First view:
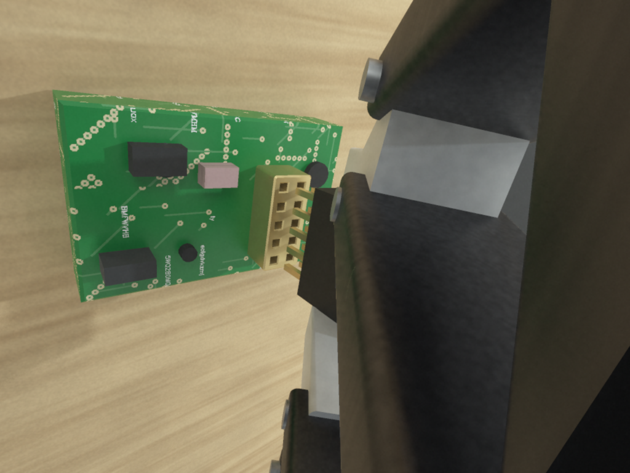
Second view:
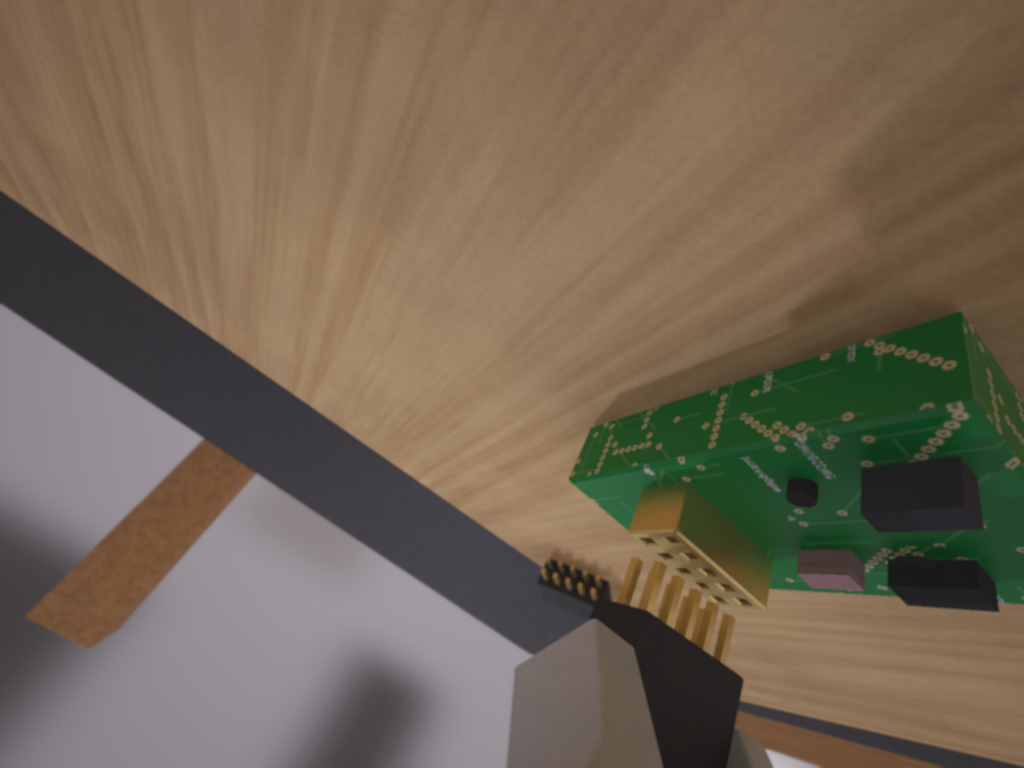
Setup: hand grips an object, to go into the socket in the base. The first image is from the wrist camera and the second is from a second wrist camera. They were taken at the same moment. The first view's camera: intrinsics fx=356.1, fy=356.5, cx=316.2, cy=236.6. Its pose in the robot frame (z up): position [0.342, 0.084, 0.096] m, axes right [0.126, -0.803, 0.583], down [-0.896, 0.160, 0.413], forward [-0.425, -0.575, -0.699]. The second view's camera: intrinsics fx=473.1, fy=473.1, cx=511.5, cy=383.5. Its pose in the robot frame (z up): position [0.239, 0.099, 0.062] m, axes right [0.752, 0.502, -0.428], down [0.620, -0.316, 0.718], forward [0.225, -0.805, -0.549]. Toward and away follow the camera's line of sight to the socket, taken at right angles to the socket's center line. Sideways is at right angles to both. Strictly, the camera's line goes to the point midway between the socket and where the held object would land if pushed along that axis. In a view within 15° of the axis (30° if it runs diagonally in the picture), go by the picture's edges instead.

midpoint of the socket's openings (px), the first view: (287, 224)
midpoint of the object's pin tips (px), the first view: (299, 229)
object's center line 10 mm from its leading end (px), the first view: (325, 242)
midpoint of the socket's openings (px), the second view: (696, 572)
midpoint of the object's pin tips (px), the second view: (684, 588)
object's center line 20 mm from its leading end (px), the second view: (650, 709)
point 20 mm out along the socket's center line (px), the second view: (669, 691)
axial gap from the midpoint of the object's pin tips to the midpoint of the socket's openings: 3.1 mm
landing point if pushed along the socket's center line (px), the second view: (688, 571)
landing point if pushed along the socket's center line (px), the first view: (293, 224)
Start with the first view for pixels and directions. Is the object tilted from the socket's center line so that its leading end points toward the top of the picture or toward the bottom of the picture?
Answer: down
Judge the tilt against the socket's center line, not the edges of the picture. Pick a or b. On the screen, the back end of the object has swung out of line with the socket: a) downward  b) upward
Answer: b
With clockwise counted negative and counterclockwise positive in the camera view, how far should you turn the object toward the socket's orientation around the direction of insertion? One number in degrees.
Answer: +3°
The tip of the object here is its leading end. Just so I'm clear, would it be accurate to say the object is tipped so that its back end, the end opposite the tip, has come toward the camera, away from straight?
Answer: No
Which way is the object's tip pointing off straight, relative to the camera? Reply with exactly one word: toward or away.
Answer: toward
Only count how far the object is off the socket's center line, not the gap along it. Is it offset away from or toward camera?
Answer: Away
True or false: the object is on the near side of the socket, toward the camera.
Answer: False
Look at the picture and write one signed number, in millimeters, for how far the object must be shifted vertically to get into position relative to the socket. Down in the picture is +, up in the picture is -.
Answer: +1.0 mm
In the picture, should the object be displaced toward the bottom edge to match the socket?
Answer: Yes
